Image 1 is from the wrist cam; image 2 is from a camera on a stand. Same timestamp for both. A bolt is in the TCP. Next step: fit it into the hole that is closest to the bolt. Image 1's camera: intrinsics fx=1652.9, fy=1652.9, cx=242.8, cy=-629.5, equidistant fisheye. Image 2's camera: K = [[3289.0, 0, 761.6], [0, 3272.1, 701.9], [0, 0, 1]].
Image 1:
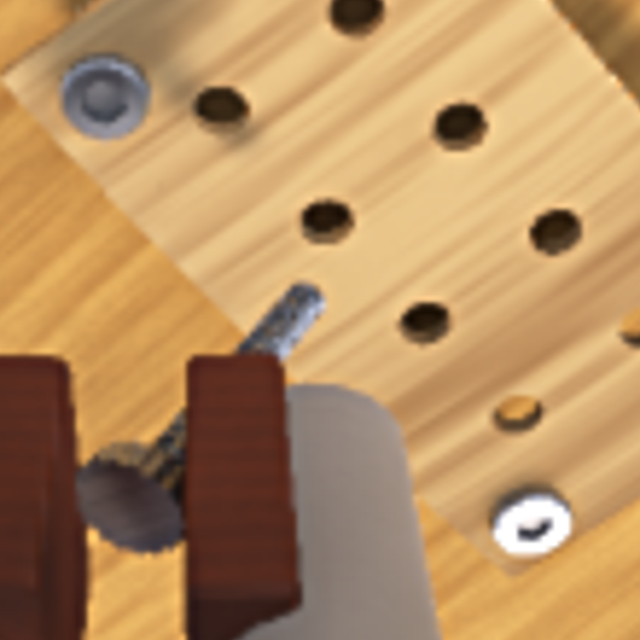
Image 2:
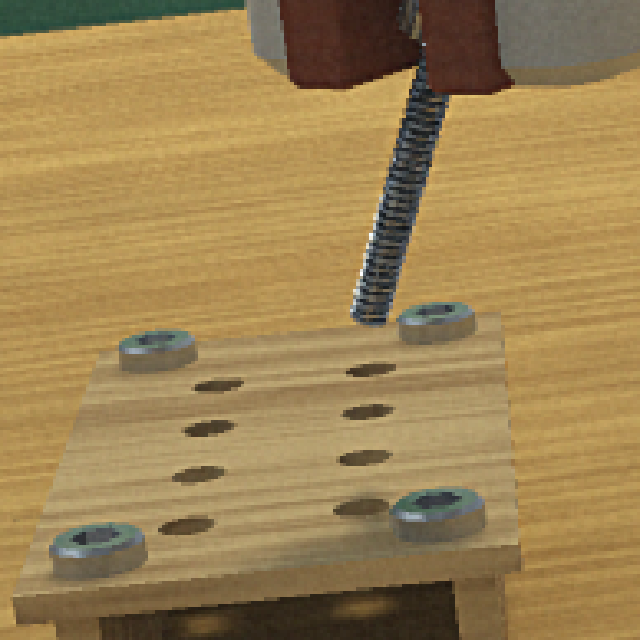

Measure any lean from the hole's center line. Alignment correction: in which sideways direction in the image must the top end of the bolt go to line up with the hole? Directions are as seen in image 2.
Left

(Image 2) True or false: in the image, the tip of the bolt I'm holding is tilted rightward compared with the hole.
False

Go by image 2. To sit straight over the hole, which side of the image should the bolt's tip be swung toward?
Right

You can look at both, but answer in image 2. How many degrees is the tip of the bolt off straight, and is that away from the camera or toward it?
17°, away from the camera

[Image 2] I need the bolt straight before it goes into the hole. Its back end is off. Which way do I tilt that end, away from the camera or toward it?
Away from the camera.

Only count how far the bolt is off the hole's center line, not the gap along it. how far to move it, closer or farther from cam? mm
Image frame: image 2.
farther, 1.3 mm

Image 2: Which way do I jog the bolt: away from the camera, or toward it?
away

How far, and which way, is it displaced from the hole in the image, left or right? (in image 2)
1.5 mm right
